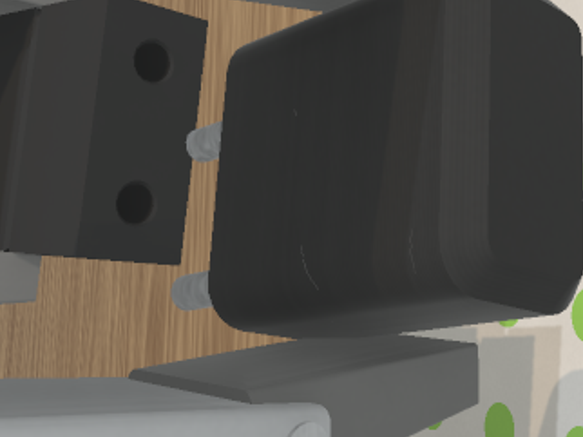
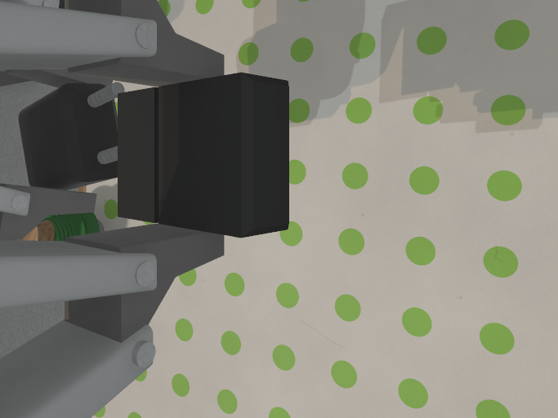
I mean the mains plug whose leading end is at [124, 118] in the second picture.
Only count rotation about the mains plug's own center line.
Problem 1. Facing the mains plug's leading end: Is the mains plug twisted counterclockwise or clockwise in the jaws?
counterclockwise
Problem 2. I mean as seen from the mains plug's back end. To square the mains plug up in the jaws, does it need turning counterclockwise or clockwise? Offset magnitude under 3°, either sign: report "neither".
counterclockwise
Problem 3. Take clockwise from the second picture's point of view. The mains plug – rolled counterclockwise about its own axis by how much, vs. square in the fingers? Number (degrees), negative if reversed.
14.3
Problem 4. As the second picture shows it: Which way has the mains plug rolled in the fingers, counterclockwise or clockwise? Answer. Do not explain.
counterclockwise
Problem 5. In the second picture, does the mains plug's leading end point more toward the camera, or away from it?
toward
